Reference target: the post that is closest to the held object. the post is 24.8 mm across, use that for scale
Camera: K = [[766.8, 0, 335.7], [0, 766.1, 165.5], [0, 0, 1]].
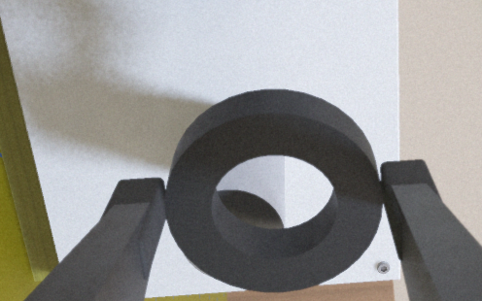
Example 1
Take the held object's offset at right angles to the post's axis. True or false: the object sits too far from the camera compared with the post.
False
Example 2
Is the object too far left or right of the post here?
right
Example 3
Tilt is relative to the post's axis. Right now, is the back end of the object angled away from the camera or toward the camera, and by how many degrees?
Away from the camera, 5.8 degrees
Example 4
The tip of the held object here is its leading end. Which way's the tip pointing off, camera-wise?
Toward the camera.
